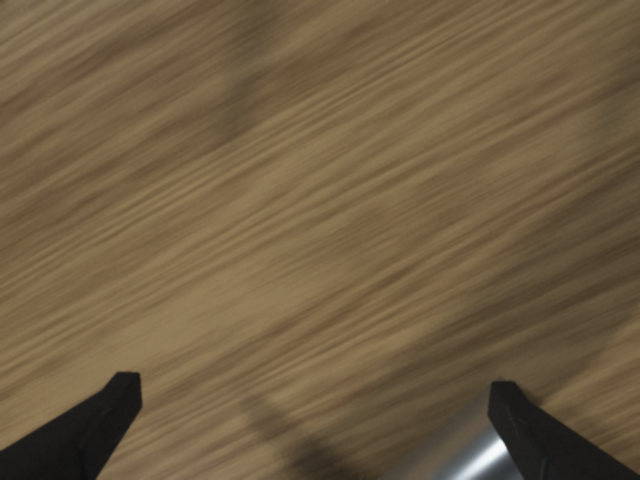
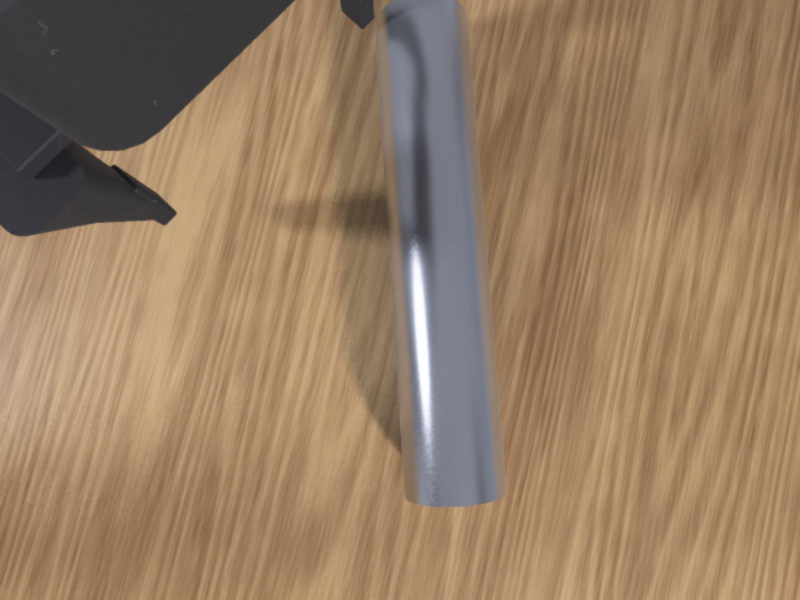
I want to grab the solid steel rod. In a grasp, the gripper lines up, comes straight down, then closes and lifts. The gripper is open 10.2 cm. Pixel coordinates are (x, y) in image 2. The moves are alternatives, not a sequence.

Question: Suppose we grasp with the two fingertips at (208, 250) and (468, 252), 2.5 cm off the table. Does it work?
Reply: No.

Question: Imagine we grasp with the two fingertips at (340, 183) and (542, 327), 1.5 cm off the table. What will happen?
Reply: It slips out of the fingers as they lift.
